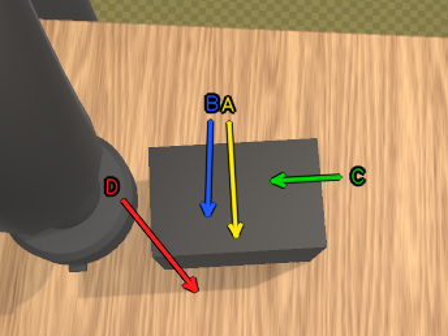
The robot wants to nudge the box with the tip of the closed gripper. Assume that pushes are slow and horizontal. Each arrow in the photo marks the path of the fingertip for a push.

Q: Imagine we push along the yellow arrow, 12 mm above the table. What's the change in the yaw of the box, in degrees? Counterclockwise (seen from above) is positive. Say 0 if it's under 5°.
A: 0
